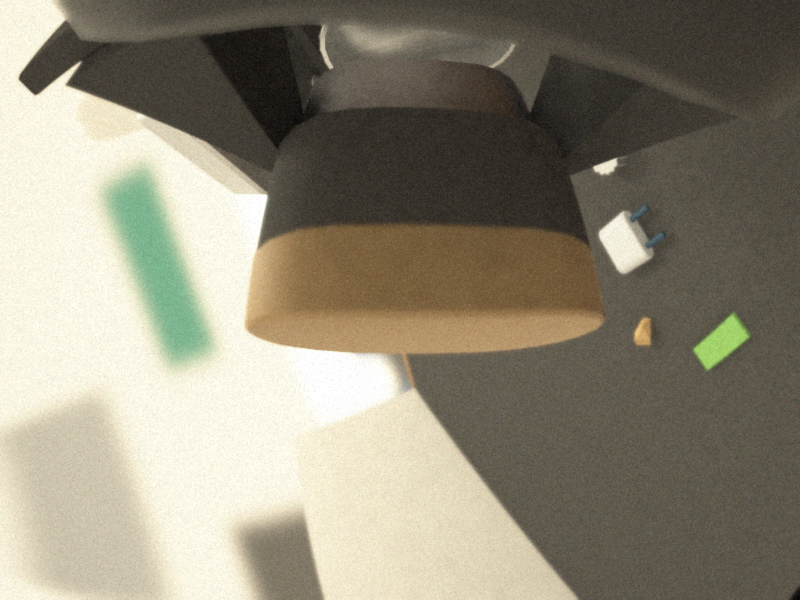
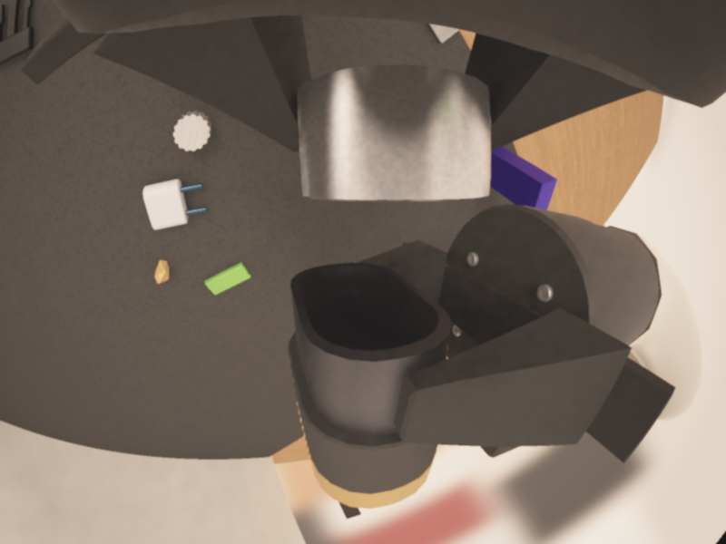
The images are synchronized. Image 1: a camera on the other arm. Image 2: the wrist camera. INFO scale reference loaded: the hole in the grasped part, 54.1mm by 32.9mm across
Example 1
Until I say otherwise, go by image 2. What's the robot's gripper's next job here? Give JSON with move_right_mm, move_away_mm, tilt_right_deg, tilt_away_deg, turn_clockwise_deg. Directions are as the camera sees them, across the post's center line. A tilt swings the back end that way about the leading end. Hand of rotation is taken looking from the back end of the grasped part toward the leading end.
{"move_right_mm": -7.3, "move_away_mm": -5.0, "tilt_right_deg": 1, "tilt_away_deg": 2, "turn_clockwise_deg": -20}
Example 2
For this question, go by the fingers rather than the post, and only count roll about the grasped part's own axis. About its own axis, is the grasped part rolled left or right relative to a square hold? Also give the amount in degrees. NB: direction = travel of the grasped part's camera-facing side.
0 degrees
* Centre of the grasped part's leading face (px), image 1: [420, 36]
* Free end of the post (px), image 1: [417, 112]
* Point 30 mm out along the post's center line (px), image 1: [412, 54]
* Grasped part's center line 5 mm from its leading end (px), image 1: [419, 30]
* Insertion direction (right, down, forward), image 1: [0.00, 0.95, -0.30]
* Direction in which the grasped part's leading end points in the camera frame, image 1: [0.03, 0.94, -0.34]
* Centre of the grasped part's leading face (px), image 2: [390, 184]
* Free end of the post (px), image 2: [359, 295]
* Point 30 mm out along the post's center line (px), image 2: [357, 167]
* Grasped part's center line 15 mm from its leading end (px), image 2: [388, 121]
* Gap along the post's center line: 26 mm
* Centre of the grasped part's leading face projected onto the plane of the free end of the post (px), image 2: [388, 287]
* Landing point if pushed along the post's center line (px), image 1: [427, 84]
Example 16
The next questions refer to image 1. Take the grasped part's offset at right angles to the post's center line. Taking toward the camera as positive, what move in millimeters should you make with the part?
-8 mm
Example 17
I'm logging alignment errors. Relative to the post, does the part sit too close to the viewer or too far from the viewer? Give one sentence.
It sits too close to the viewer.
